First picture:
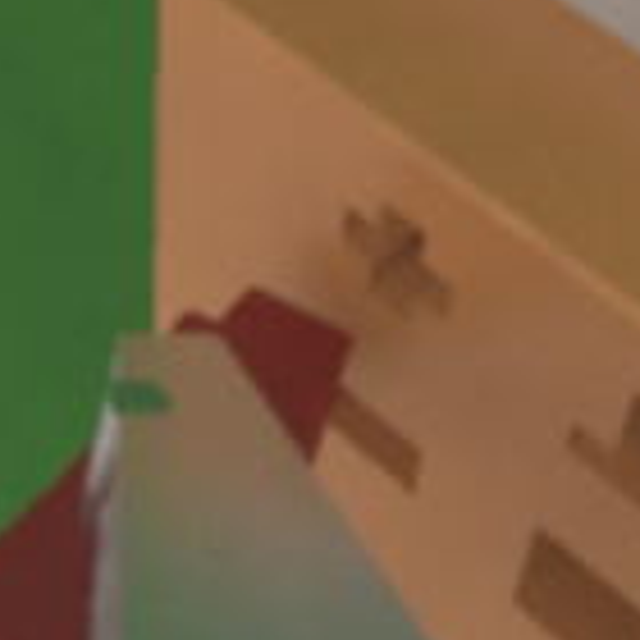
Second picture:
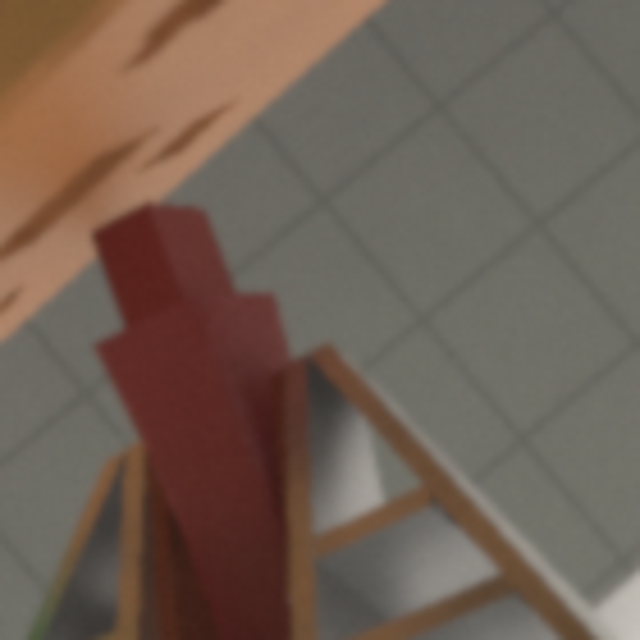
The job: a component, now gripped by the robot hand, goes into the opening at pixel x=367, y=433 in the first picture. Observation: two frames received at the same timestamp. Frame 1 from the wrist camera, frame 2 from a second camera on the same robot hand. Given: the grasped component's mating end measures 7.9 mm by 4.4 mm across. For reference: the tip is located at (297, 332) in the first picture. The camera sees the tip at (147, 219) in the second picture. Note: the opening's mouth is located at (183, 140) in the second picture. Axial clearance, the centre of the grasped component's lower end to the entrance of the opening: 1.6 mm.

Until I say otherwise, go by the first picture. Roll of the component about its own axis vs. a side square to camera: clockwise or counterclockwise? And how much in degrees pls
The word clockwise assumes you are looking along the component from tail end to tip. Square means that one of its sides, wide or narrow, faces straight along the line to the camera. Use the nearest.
Counterclockwise, 18°

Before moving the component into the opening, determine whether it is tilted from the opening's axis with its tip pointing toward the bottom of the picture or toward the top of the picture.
Up

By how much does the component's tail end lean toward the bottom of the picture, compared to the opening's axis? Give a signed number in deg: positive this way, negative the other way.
9

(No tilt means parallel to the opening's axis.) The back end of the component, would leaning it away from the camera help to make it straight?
Yes

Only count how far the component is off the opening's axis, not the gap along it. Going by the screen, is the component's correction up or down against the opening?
The correction is down on the screen.

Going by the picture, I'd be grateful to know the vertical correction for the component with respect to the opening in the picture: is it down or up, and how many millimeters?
Down, 8 mm

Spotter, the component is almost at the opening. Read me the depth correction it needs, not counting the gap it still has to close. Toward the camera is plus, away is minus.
-4 mm

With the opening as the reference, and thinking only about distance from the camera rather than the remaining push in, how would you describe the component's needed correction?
Further from the camera

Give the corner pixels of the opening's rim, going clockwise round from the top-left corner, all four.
(323, 371), (421, 452), (412, 496), (317, 416)

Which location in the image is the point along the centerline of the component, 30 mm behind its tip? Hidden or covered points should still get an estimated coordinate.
(56, 609)

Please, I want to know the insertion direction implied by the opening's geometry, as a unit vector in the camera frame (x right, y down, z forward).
[0.78, -0.56, 0.26]

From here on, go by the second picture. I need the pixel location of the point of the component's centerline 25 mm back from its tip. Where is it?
(288, 592)

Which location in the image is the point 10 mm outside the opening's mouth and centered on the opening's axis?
(292, 271)

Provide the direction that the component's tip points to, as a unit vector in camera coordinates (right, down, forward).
[-0.33, -0.93, 0.16]

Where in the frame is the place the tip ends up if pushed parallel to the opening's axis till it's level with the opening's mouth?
(131, 199)

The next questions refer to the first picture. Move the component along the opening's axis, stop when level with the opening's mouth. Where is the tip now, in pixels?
(314, 319)

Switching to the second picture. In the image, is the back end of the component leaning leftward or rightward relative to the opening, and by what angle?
Leftward, 18°

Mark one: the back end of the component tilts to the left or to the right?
left
